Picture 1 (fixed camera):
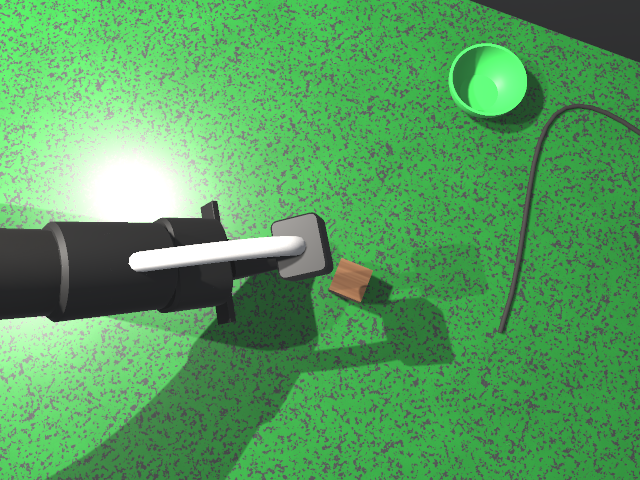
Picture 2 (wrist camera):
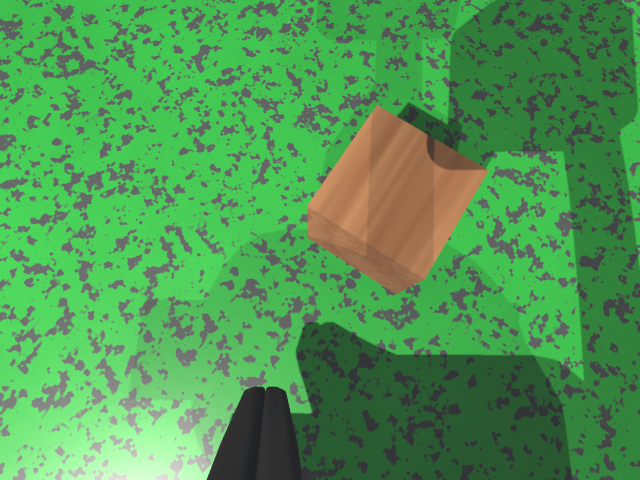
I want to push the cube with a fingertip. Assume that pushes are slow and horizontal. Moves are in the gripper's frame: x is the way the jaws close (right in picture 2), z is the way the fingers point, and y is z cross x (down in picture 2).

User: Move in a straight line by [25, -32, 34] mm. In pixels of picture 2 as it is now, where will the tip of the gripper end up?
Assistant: [367, 207]

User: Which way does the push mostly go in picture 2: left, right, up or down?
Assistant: up

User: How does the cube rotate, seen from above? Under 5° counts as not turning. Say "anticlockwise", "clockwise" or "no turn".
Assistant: clockwise

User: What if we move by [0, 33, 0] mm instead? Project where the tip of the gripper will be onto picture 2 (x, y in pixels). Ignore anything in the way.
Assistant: [271, 471]
